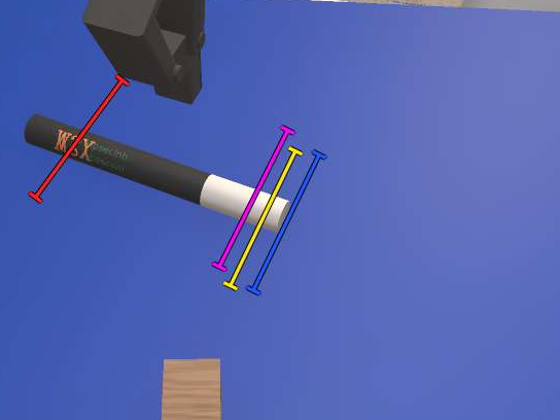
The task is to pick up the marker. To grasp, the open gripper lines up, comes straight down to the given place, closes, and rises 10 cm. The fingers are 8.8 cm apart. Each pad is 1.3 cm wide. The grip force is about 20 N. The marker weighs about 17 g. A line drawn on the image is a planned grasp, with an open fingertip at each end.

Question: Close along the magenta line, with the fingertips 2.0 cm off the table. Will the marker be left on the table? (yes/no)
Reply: yes
